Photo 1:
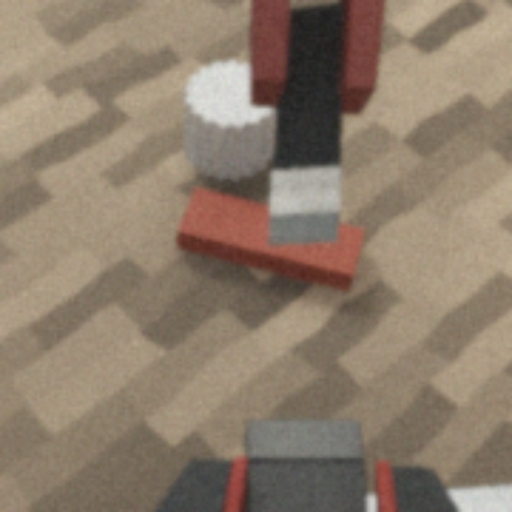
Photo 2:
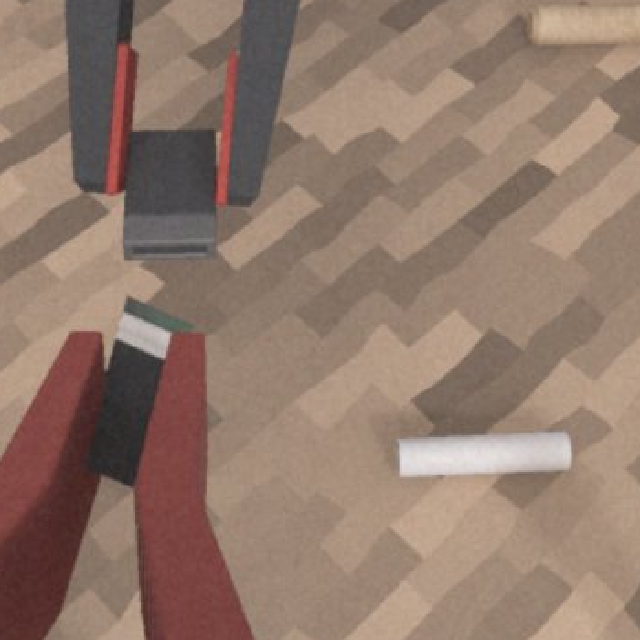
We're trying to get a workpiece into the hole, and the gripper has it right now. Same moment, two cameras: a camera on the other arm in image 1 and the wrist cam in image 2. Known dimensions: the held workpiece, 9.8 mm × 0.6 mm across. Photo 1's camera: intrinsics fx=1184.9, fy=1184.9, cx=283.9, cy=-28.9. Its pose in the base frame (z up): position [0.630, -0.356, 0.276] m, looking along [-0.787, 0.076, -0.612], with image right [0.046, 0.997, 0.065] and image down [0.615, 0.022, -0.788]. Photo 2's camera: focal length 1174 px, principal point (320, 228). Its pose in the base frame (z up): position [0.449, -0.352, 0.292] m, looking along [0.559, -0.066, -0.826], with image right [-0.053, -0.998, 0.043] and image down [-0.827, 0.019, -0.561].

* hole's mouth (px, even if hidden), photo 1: (302, 427)
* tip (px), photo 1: (302, 243)
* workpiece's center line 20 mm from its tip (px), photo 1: (309, 99)
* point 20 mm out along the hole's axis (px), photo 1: (294, 288)
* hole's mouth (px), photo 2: (169, 251)
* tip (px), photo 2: (159, 312)
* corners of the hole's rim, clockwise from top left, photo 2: (132, 248), (205, 246), (206, 254), (133, 256)
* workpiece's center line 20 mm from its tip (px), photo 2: (139, 403)
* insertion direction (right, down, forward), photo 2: [-0.06, -0.78, 0.63]
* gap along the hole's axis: 0.019 m
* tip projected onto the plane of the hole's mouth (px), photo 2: (163, 203)
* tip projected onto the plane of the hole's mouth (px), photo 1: (311, 381)
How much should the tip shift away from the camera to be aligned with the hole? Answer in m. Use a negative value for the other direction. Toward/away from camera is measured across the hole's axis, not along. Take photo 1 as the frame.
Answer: 0.011
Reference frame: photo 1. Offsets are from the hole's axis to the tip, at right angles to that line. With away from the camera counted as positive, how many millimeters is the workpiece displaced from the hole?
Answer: -11 mm
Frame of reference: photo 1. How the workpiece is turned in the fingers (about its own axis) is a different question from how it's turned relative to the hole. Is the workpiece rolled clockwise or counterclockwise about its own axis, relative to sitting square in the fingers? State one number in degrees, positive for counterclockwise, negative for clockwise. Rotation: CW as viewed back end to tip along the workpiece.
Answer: -29
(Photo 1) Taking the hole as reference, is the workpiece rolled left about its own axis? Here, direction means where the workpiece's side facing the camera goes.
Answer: yes
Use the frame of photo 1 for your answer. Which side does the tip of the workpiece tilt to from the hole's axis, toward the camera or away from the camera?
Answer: away
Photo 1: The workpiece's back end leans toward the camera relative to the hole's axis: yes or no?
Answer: yes
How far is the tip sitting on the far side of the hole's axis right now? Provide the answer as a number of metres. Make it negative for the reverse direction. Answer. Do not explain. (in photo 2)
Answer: -0.011
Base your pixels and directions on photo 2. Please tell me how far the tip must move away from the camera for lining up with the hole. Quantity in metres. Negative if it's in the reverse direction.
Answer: 0.011
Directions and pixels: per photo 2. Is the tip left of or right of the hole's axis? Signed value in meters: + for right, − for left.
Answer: -0.001
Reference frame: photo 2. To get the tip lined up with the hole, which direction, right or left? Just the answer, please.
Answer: right
